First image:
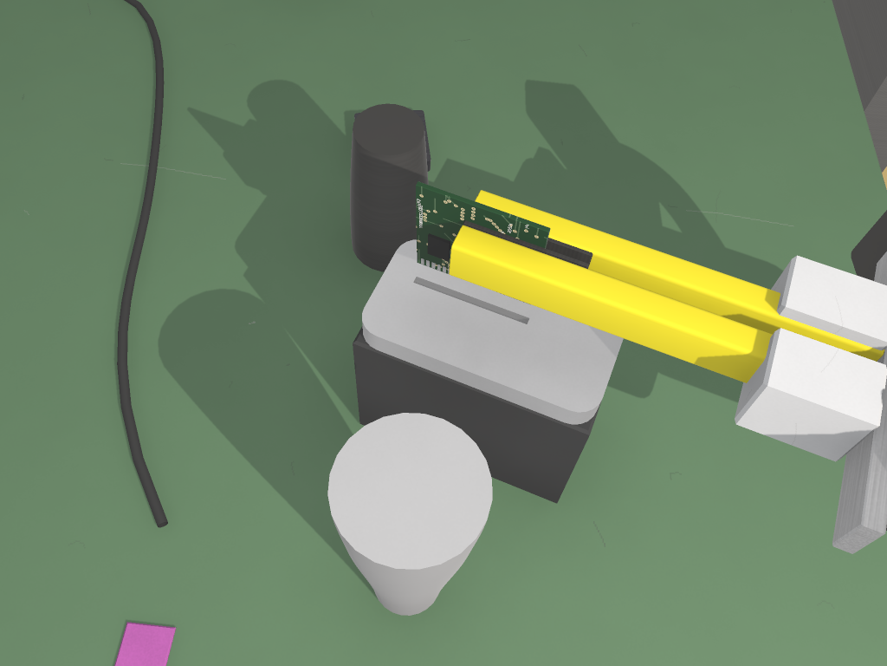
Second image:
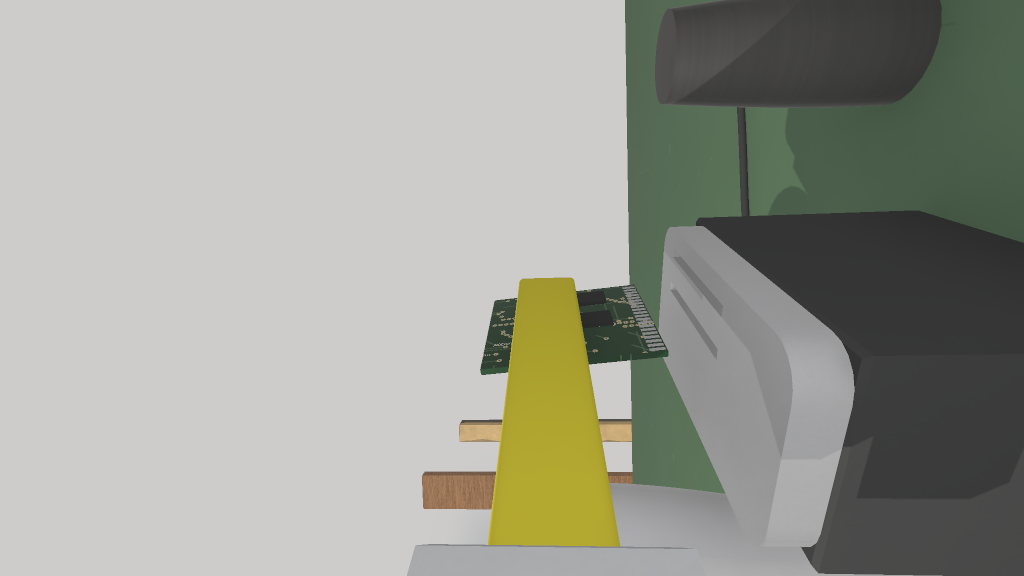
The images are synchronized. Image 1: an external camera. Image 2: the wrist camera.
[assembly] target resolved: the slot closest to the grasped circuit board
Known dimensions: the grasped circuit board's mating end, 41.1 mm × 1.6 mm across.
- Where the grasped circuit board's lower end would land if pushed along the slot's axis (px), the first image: (471, 299)
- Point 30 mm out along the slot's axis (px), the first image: (478, 246)
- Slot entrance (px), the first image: (470, 300)
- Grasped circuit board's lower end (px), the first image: (474, 281)
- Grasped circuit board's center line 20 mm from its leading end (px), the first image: (477, 249)
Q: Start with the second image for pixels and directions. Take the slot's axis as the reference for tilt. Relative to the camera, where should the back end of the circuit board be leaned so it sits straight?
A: Toward the camera
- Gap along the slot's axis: 11 mm
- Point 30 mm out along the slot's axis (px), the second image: (576, 317)
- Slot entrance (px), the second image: (690, 314)
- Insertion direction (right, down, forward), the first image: [-0.05, 0.52, 0.85]
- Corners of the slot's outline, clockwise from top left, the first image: (416, 276), (529, 318), (527, 324), (413, 282)
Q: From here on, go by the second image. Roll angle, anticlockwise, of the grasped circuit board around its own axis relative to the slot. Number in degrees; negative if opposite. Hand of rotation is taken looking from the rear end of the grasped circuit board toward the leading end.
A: 0
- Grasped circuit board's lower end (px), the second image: (649, 315)
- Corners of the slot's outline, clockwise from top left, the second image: (670, 281), (717, 349), (716, 360), (670, 289)
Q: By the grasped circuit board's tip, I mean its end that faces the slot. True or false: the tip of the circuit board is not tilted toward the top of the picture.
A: False
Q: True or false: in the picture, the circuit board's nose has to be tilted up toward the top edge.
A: False
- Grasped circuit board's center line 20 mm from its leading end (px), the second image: (573, 323)
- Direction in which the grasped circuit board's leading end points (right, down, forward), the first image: [-0.02, 0.45, 0.90]
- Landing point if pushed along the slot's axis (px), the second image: (690, 314)
